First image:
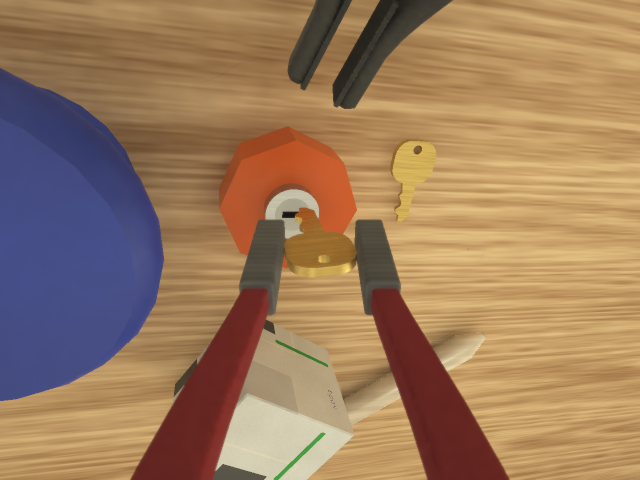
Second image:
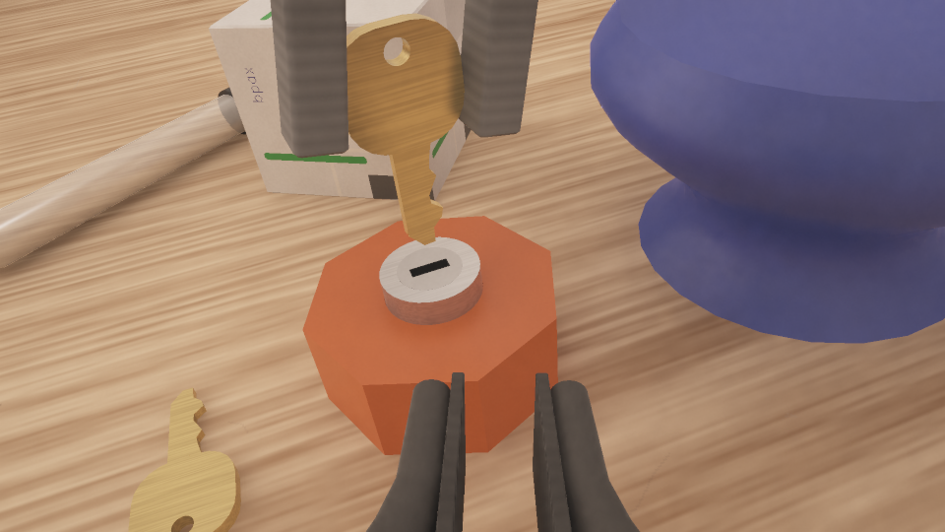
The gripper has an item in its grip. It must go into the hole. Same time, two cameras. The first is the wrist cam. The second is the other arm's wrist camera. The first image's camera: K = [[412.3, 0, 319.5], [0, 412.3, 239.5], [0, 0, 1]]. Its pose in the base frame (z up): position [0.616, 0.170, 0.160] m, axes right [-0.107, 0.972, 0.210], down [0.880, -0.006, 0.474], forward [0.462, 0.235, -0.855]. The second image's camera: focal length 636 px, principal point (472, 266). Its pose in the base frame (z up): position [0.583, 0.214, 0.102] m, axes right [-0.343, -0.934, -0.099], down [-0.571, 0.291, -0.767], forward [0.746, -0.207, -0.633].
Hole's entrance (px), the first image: (292, 214)
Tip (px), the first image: (302, 210)
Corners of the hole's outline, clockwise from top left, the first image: (282, 211), (303, 211), (302, 218), (282, 217)
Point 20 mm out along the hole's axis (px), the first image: (302, 240)
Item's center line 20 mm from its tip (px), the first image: (313, 238)
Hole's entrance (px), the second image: (429, 267)
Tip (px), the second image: (428, 240)
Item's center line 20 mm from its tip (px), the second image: (409, 139)
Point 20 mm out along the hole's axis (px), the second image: (413, 181)
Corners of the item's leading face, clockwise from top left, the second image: (420, 239), (431, 235), (435, 241), (424, 245)
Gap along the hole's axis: 12.1 mm
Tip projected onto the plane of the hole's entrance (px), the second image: (437, 291)
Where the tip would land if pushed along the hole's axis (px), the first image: (296, 196)
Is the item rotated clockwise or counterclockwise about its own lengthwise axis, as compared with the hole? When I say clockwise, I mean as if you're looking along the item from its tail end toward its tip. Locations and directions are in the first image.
Counterclockwise
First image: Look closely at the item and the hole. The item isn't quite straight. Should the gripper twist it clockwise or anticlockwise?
clockwise
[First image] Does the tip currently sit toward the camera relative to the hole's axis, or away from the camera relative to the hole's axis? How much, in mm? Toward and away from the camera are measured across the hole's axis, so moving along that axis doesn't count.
6.4 mm toward
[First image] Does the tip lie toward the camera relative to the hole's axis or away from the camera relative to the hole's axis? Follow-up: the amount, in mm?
6.4 mm toward
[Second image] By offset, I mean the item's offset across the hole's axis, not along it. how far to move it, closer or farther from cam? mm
farther, 7.4 mm
